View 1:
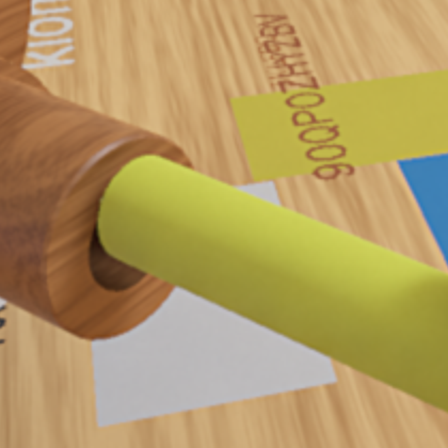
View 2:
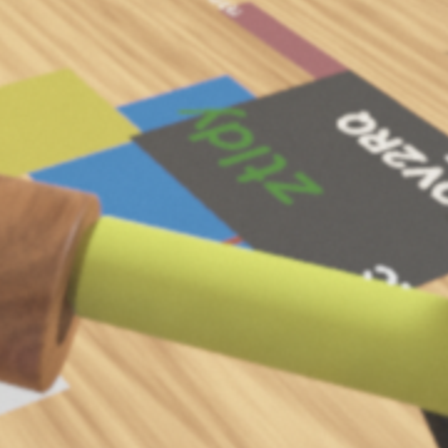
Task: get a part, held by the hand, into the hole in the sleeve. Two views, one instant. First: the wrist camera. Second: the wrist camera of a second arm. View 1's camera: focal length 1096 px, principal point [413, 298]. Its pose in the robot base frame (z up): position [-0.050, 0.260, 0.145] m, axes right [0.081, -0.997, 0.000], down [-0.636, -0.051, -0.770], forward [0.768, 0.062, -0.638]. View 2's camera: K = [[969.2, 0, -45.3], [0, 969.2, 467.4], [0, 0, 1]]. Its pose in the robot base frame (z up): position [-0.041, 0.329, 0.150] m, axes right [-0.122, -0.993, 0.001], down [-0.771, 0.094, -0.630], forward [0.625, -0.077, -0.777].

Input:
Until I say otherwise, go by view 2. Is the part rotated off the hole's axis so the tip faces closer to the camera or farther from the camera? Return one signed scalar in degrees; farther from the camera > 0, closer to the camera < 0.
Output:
0
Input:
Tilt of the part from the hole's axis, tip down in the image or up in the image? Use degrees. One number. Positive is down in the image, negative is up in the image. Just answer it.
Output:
-1
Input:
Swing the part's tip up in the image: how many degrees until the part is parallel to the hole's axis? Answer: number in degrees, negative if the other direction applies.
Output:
-1
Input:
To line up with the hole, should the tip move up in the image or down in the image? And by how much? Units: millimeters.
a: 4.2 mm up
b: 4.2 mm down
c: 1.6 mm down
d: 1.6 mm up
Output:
b
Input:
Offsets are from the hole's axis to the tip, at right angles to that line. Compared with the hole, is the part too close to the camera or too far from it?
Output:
Too close
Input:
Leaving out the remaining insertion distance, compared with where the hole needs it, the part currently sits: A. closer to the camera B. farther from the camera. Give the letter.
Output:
A
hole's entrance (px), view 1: [129, 240]
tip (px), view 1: [130, 204]
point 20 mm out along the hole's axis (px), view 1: [261, 298]
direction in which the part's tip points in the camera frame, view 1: [-0.84, -0.35, 0.42]
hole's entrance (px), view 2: [72, 297]
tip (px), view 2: [79, 264]
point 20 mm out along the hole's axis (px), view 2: [227, 336]
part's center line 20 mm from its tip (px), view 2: [238, 304]
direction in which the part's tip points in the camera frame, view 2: [-0.93, -0.29, 0.23]
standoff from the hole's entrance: 0.2 mm
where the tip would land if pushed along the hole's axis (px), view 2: [77, 263]
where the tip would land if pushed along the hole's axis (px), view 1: [128, 203]
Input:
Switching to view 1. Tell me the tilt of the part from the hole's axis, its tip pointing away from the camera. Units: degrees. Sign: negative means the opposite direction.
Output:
0
